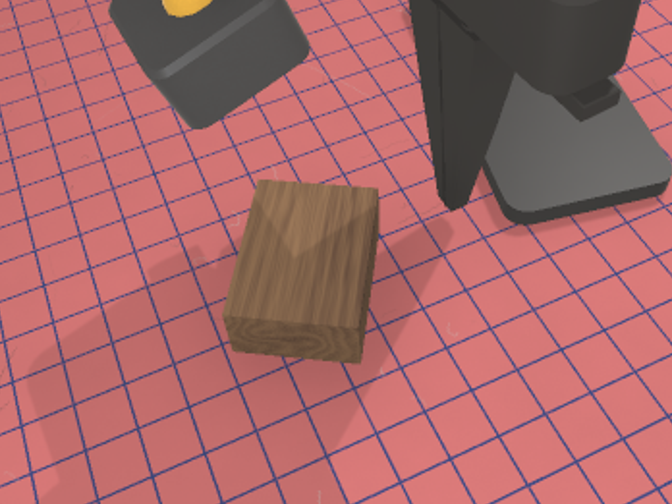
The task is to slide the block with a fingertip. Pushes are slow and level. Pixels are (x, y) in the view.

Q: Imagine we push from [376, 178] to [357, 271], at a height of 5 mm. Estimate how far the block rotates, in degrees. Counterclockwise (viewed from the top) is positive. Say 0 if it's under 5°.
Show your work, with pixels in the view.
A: In the view, it goes mostly down.
The center of mass is at [307, 267]. Projected to the push's height, it's at [308, 278].
The push's line passes right of the center of mass.
Pushing down, right of the center of mass, turns it clockwise.
Answer: -32
